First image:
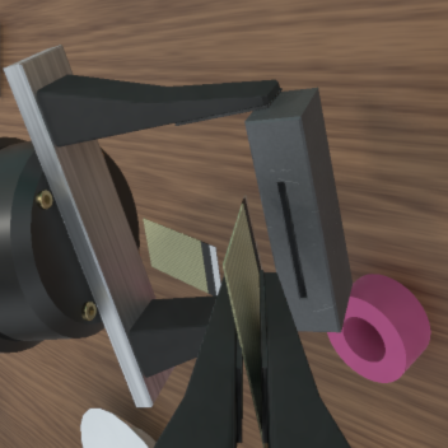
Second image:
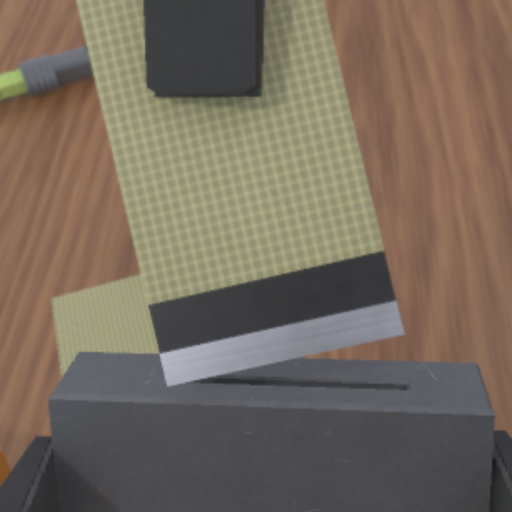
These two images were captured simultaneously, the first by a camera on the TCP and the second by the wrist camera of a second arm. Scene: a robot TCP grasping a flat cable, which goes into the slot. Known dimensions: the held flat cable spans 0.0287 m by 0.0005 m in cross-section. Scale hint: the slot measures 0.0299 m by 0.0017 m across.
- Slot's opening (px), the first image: (292, 242)
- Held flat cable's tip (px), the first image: (259, 256)
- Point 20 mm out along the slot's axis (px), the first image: (271, 292)
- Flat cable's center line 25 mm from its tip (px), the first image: (254, 294)
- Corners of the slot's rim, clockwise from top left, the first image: (276, 183), (284, 182), (307, 298), (300, 298)
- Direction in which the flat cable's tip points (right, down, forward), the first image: [0.10, -0.05, 0.99]
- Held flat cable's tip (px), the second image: (284, 360)
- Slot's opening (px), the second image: (288, 381)
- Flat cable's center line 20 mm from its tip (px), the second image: (244, 195)
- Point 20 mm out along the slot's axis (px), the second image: (286, 232)
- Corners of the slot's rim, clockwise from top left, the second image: (174, 374), (407, 382), (408, 388), (171, 381)
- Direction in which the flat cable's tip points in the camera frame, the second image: [0.23, 0.97, -0.02]
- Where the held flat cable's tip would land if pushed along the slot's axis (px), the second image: (284, 406)
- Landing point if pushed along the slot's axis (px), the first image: (266, 242)

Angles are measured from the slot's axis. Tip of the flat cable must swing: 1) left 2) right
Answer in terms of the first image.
2

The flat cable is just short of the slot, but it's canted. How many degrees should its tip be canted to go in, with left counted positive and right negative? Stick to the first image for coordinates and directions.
-6°

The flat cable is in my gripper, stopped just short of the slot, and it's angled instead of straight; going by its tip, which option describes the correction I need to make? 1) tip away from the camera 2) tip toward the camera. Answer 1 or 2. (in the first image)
2

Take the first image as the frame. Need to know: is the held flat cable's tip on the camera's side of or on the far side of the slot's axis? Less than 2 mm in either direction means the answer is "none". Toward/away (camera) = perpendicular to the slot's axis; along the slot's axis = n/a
Far side

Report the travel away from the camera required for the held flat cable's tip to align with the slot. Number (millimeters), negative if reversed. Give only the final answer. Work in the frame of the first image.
-3

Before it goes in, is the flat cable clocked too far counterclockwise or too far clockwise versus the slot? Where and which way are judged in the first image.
counterclockwise

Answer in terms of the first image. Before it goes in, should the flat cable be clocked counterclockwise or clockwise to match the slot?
clockwise

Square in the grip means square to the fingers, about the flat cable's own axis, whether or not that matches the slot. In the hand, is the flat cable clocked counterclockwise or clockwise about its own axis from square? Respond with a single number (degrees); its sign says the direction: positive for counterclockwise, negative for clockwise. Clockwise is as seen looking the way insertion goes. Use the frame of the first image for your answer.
+12
